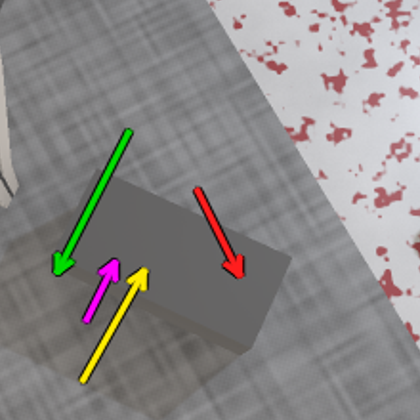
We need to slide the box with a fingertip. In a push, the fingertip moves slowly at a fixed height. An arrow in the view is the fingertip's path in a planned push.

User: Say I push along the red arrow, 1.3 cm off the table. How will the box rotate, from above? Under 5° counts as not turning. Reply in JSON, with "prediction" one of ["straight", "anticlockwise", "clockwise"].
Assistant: {"prediction": "clockwise"}

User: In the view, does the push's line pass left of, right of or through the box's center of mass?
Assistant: Right of it

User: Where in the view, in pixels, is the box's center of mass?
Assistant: (170, 264)

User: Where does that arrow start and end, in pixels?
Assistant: From (197, 190) to (239, 274)
